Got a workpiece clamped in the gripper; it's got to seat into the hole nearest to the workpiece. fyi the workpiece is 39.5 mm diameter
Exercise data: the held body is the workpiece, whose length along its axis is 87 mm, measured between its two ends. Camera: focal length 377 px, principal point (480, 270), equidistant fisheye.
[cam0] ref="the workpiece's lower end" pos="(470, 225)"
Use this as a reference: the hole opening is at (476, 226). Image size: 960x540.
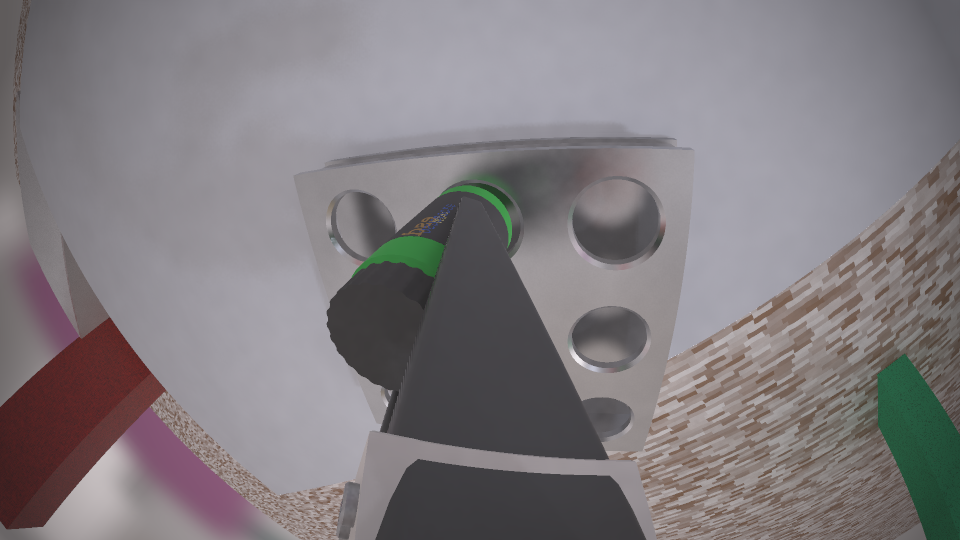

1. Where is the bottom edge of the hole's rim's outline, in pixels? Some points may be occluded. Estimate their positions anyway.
(476, 264)

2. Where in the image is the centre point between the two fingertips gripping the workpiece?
(449, 254)

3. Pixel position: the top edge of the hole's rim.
(476, 184)

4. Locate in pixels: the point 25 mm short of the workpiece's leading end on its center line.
(453, 248)

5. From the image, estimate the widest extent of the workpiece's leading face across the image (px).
77 px

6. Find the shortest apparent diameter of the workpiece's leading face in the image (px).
69 px

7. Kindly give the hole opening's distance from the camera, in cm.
17.5 cm

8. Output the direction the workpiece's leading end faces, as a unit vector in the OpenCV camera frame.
[0.24, -0.46, 0.85]

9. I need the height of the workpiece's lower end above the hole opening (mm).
3 mm

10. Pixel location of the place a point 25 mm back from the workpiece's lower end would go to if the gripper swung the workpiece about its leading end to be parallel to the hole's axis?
(453, 248)

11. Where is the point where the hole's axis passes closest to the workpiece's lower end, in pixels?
(475, 228)

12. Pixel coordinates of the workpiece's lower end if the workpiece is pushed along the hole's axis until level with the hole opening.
(471, 223)

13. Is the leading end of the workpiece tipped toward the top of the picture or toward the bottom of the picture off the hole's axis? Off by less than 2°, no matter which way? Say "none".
none

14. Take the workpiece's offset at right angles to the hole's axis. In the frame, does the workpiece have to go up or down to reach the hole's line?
It has to go down in the frame.

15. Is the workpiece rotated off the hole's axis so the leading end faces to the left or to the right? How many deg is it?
0°

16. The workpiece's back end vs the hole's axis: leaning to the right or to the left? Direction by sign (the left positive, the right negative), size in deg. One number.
0

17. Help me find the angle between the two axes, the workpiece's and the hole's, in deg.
0°
